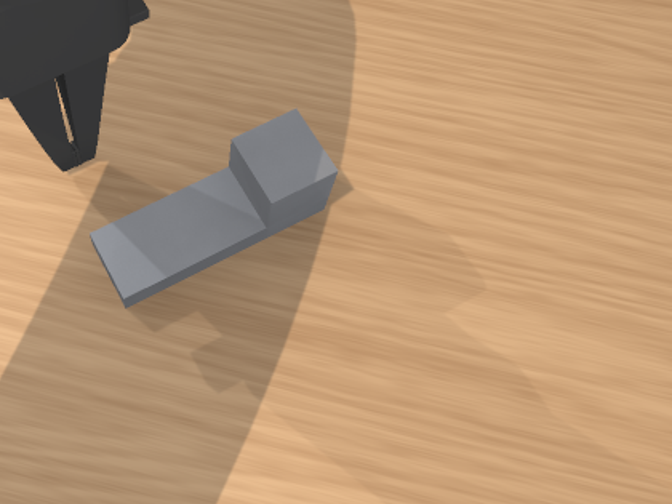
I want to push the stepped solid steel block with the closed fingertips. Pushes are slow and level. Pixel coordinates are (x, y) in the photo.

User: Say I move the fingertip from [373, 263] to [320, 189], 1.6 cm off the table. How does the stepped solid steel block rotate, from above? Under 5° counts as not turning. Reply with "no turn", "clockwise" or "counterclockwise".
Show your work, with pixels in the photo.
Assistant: In the photo, it goes mostly up.
The center of mass is at [235, 202].
The push's line passes right of the center of mass.
Pushing up, right of the center of mass, turns it counterclockwise.
Answer: counterclockwise
